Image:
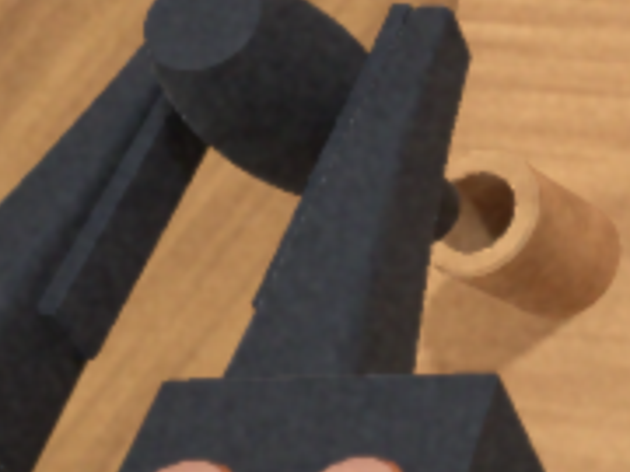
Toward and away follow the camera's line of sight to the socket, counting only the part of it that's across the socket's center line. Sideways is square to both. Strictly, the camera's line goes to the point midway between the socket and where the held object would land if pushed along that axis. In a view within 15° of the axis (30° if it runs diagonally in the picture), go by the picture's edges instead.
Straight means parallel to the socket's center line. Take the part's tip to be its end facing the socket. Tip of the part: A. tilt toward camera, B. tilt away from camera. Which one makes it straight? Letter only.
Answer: A
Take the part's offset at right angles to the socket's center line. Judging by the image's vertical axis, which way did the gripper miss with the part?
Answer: Down
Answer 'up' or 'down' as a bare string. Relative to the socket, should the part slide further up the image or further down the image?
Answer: up
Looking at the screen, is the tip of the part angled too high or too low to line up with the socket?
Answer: Too low
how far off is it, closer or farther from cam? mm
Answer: closer, 3.8 mm
